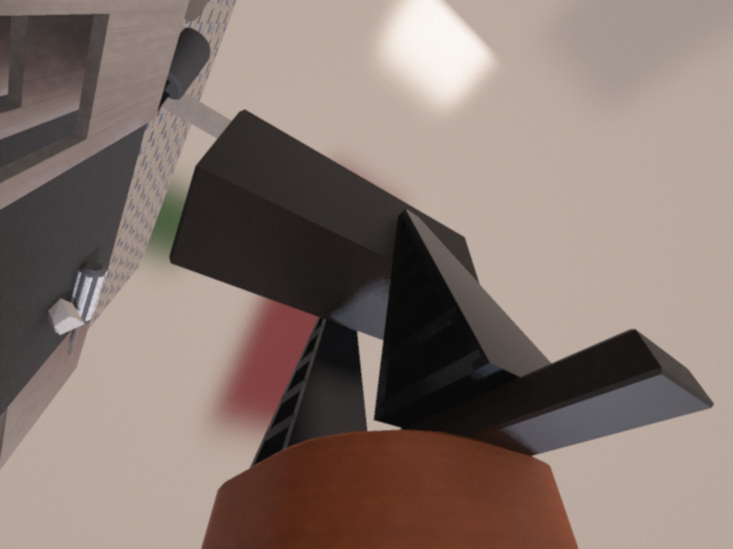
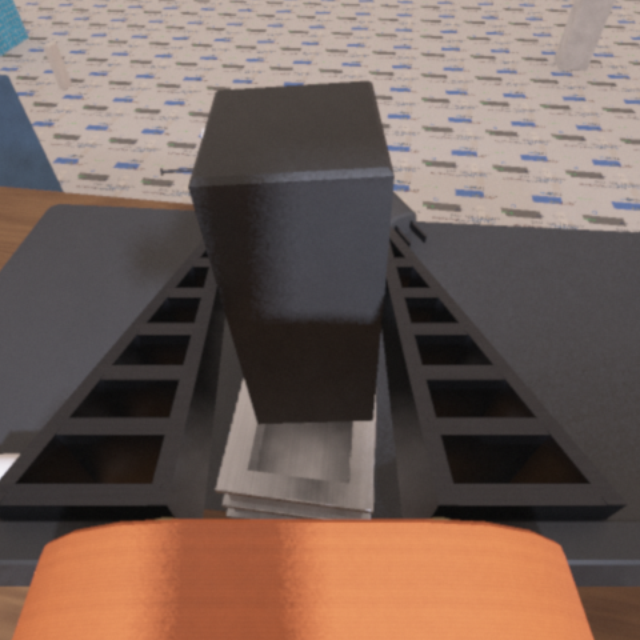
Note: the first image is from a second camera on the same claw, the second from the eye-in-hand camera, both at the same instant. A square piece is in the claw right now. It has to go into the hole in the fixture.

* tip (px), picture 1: [204, 182]
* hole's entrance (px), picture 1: [50, 96]
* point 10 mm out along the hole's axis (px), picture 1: [95, 119]
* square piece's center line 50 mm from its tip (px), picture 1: [341, 246]
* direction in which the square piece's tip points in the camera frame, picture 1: [-0.84, -0.39, -0.39]
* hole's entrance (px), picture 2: [304, 427]
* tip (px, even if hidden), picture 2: [314, 373]
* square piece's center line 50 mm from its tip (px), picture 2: [306, 283]
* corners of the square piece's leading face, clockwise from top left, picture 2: [267, 334], [359, 330], [369, 419], [261, 422]
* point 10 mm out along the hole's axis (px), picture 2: [303, 416]
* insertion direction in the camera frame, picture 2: [0.03, 0.71, 0.70]
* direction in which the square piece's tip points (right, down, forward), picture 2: [0.07, 0.71, 0.70]
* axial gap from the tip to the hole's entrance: 39.1 mm
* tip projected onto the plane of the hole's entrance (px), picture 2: [315, 421]
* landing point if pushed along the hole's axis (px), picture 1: [56, 108]

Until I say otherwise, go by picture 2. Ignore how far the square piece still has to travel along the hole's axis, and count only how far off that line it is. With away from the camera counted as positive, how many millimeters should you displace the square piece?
-2.3 mm

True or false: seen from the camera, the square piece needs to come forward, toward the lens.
True

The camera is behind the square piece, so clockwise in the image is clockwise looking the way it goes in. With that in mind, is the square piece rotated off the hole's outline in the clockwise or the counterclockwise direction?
It's rotated off in the counterclockwise direction.

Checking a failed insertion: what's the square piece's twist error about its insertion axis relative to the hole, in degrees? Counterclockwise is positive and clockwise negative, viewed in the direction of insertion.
7.6°

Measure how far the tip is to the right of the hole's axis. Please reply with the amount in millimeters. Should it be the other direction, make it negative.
4.6

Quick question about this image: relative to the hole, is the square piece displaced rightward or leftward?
It's displaced rightward.

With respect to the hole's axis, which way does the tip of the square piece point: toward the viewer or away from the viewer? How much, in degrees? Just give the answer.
toward, 0.1 degrees

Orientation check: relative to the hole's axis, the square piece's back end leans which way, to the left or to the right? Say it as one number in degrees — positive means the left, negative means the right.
2.3

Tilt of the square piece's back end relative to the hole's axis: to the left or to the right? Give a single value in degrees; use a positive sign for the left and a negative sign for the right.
2.3

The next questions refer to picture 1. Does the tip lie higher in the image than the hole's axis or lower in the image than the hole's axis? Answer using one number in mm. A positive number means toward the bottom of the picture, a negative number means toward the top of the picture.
2.0

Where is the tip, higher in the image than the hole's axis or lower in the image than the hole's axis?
lower
